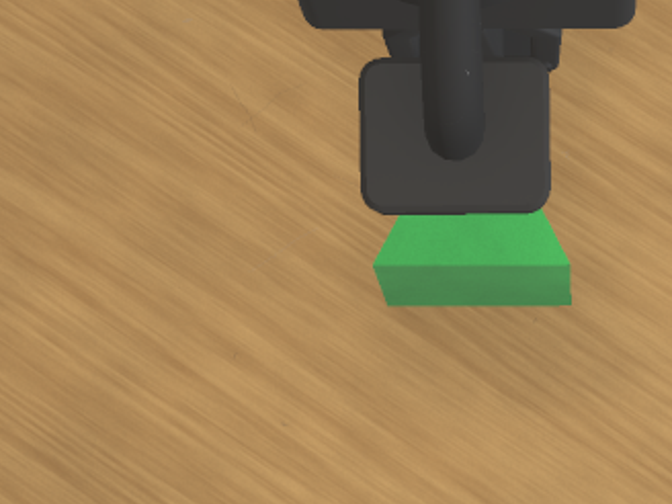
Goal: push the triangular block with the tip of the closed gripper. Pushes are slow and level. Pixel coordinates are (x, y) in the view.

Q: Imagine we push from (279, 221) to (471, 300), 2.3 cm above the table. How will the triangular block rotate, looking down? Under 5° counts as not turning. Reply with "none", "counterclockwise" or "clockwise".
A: counterclockwise
